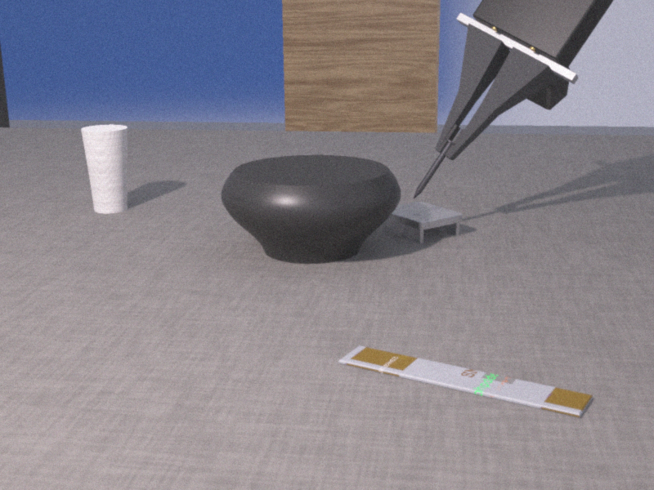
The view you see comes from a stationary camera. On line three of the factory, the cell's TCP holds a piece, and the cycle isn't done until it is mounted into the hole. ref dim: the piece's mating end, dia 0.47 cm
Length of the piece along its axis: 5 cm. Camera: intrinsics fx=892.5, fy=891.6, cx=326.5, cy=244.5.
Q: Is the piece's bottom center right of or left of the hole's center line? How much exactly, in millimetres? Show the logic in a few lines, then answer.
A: Bottom at (413, 198), hole at (416, 214)
Gap along the axis ≈ 12.2 mm
Pushed straight in, it lands at (413, 214)
Its miss has a component of 3.2 px left
Scale that way ≈ 1.35 px/mm
Offset = 3.2 / 1.35 = 2.4 mm
=> 2.4 mm left
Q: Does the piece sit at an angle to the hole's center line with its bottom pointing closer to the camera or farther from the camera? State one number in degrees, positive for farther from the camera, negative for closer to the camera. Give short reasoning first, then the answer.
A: If it were straight, the piece would be seen about 77° from end-on
It's seen about 88° from end-on
Its back end leans 88 - 77 = 11° farther from the camera, so its bottom points closer to the camera
=> -11
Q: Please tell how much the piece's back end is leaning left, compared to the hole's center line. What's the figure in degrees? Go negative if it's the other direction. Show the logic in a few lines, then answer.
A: Bottom at (413, 198)
30 mm back along its center line: (436, 164)
If it were straight, that would be at (414, 158)
The difference has a component of 22.2 px right
At about 1.37 px/mm, that's 22.2 / 1.37 = 16.2 mm
Its back end leans asin(16.2 / 30) = 33° that way, so its bottom points left
=> -33
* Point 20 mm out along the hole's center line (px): (417, 188)
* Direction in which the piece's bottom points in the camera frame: [-0.54, 0.83, 0.12]
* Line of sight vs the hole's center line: 76 degrees
